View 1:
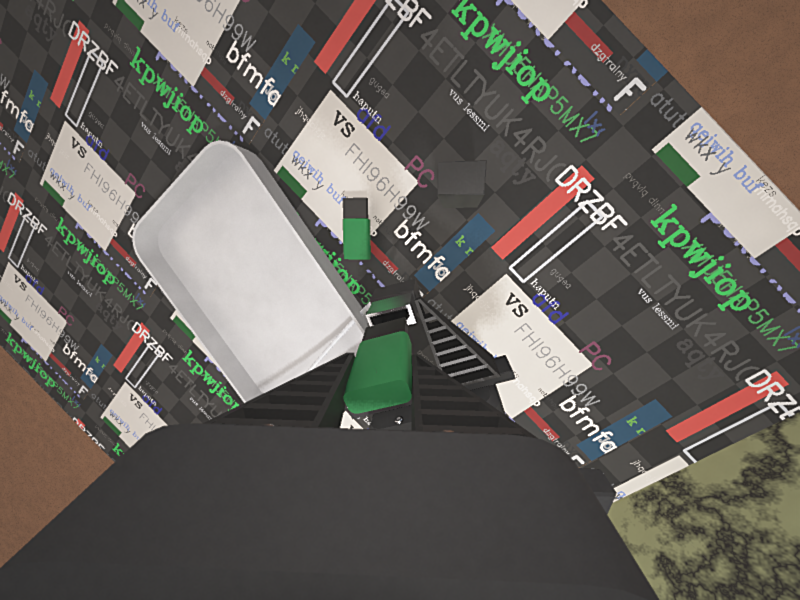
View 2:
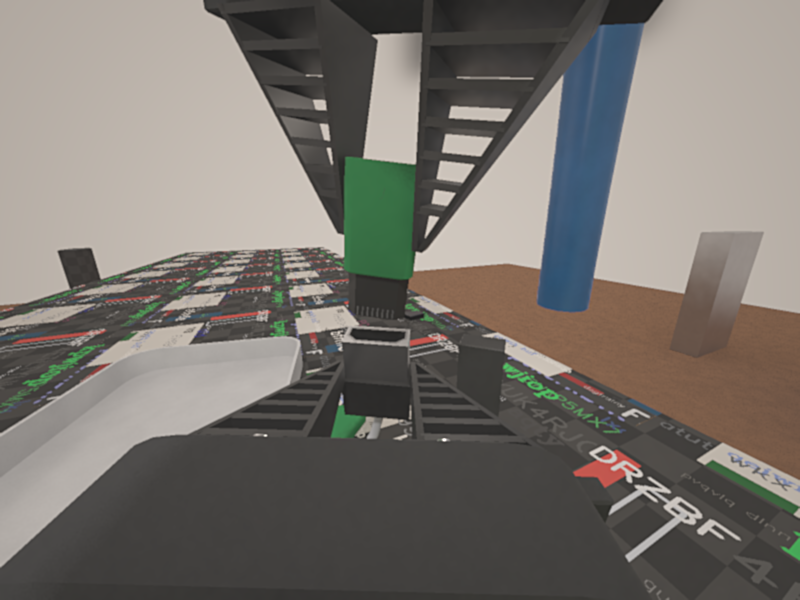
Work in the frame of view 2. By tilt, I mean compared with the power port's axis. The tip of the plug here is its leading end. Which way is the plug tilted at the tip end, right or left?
Left
